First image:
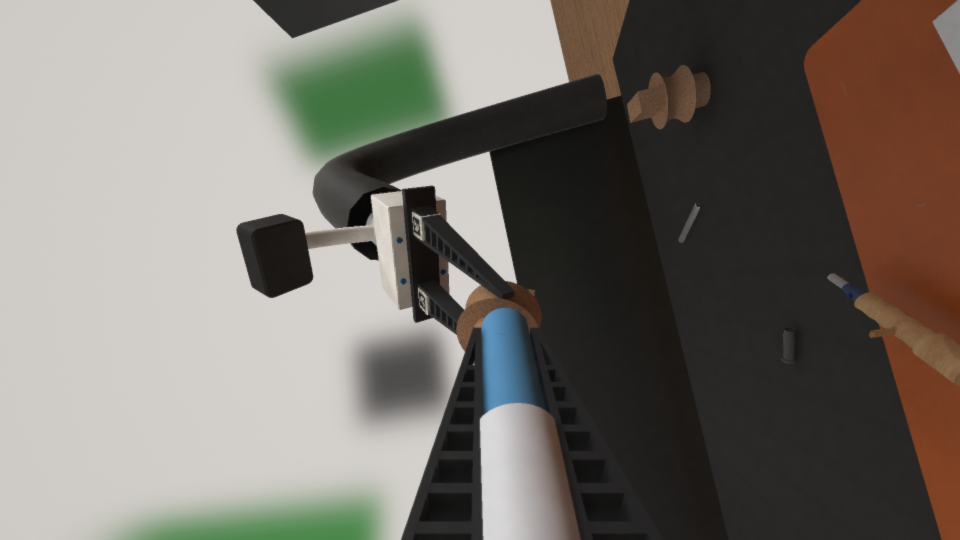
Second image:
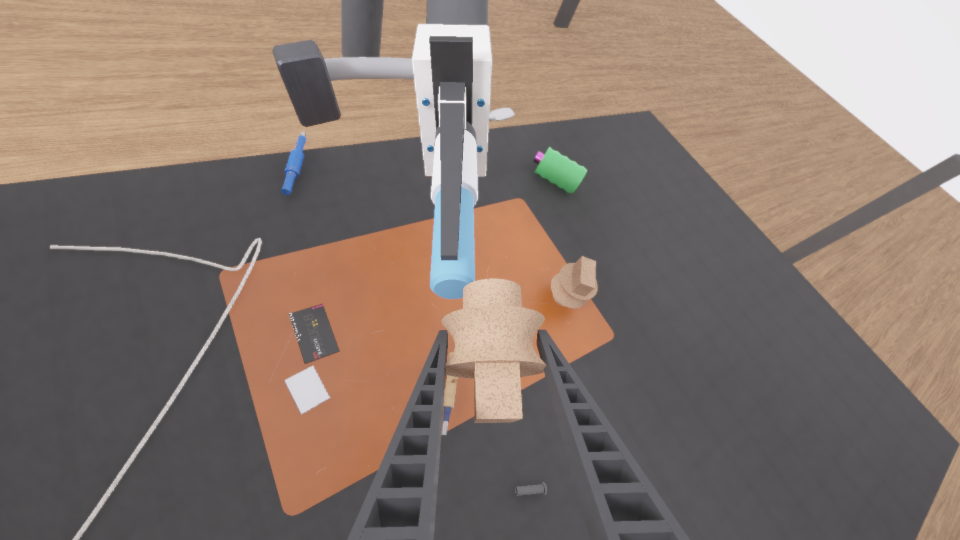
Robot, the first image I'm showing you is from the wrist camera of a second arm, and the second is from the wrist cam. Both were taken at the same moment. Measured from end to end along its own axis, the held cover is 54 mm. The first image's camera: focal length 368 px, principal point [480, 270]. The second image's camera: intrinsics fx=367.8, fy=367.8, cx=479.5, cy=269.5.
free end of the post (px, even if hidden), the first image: [504, 325]
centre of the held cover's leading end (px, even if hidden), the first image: [492, 352]
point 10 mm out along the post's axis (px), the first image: [503, 314]
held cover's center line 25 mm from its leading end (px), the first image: [500, 324]
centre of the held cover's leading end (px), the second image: [491, 289]
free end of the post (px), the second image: [452, 289]
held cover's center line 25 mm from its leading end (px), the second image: [493, 345]
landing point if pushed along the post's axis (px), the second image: [491, 283]
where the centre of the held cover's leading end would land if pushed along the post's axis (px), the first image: [493, 356]
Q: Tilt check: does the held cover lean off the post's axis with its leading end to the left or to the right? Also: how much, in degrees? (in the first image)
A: 11° left
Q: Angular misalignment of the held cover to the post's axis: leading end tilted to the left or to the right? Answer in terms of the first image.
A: left
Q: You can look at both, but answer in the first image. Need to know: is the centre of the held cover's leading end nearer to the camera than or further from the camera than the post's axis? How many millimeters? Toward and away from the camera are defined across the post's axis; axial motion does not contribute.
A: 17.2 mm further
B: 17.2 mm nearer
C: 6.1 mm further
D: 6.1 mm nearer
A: A
